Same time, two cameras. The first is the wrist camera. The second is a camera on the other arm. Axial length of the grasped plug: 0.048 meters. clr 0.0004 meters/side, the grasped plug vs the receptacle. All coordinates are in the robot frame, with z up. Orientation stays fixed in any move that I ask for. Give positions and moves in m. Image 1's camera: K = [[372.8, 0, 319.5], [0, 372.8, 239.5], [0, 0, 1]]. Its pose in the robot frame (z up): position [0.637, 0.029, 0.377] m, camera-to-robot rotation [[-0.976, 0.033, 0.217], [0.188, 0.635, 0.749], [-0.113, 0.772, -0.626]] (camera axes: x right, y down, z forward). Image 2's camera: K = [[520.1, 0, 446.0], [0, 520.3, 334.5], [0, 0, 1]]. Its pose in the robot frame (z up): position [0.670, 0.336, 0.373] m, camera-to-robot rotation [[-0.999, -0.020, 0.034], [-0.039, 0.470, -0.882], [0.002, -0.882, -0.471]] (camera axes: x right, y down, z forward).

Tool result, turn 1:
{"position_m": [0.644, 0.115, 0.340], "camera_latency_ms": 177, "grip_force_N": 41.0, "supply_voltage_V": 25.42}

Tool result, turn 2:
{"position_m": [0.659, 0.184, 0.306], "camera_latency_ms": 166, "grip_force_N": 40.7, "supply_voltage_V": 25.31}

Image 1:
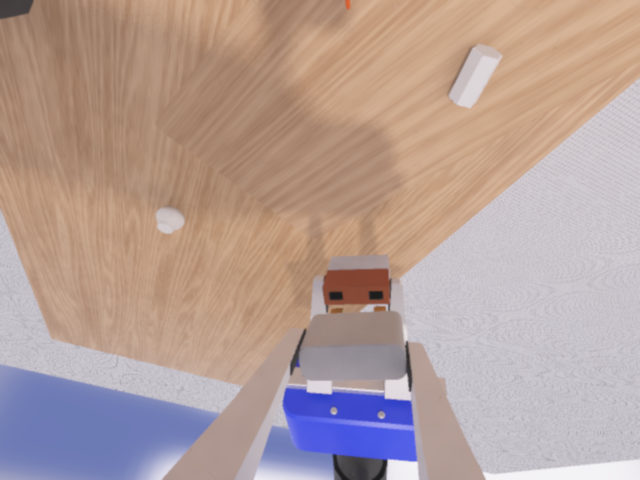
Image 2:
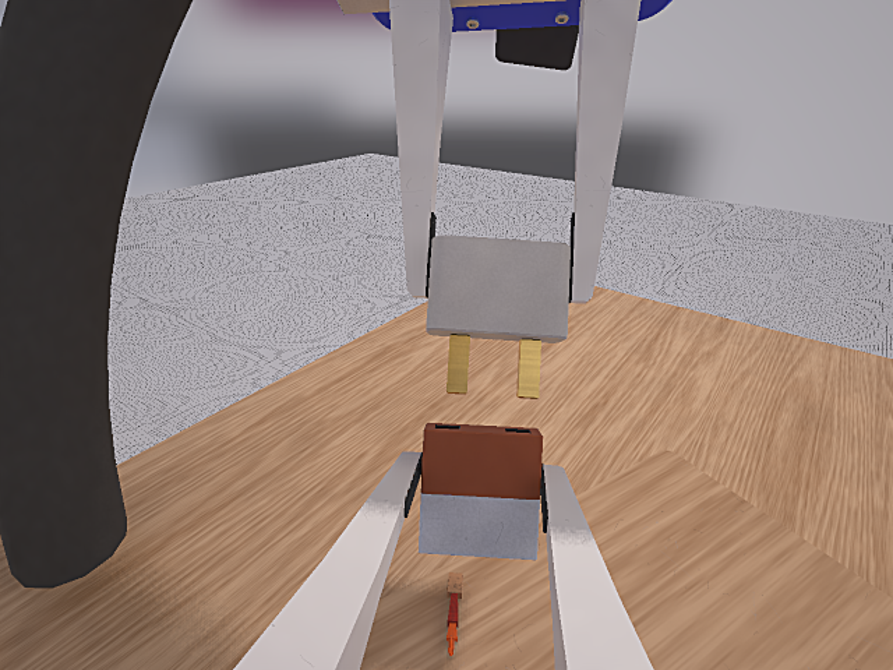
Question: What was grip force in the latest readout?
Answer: 40.7 N

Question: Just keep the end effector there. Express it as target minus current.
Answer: [0.000, 0.000, 0.000]
